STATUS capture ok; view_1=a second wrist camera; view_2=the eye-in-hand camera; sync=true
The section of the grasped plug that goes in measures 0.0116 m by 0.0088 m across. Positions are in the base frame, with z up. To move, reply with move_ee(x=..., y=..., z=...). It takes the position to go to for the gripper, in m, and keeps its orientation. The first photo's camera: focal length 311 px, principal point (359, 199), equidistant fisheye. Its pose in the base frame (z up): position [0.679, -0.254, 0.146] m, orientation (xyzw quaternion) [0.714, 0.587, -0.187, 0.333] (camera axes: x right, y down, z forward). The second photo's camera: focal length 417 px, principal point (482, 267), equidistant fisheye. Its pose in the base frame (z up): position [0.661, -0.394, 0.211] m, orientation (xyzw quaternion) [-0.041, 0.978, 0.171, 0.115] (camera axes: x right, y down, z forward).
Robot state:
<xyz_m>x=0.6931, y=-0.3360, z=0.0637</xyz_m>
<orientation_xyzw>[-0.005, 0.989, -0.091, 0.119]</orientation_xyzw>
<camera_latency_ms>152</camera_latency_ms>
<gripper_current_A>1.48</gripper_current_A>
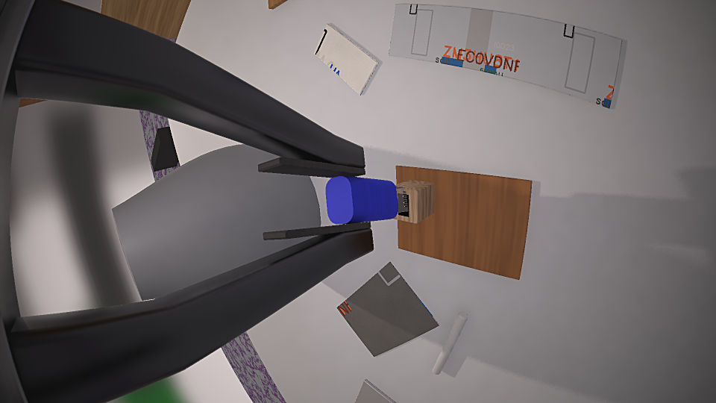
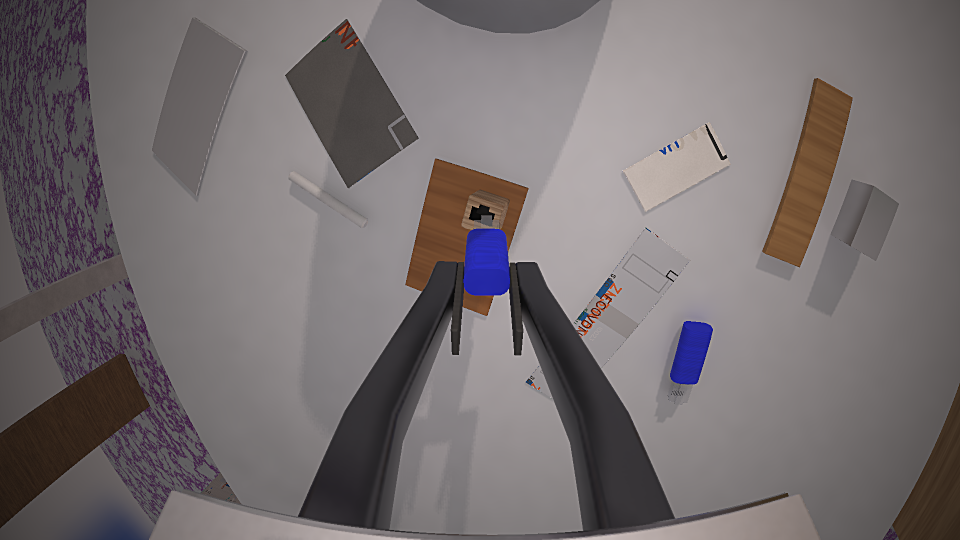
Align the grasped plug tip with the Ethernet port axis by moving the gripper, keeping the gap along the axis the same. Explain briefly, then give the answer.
Now at x=0.6931, y=-0.3360, z=0.0637
Move by x=0.0037, y=-0.0032, z=0.0000
x: 0.6931 + 0.0037 = 0.6968
y: -0.3360 - 0.0032 = -0.3392
z: 0.0637 + 0.0000 = 0.0637
Answer: move_ee(x=0.6968, y=-0.3392, z=0.0637)
